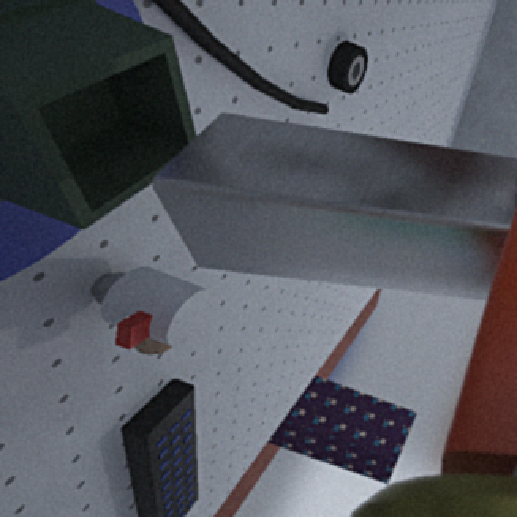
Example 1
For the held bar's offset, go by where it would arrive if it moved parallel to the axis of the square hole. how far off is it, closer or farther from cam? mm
farther, 5.0 mm

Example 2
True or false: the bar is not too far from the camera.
False

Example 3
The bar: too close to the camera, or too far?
Too far

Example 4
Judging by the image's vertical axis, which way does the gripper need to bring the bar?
Up

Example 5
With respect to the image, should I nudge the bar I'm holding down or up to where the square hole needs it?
up

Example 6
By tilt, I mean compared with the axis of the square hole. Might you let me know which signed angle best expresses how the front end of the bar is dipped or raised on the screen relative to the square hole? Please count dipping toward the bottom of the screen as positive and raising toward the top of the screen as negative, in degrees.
+14°

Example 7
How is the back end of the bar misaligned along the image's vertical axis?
Tilted up
